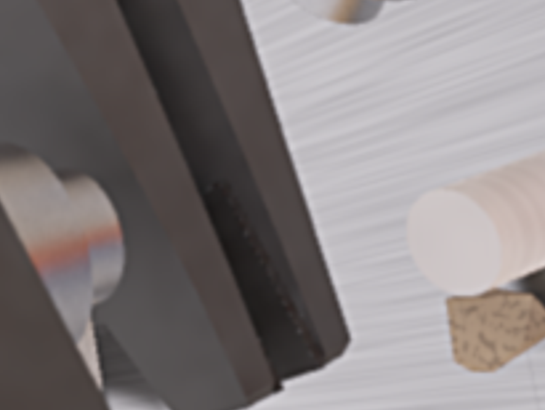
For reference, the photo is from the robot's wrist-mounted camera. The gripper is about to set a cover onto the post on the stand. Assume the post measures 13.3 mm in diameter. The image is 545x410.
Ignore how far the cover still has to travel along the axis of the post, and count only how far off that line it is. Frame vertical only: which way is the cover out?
Toward the top

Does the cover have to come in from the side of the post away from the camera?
Yes
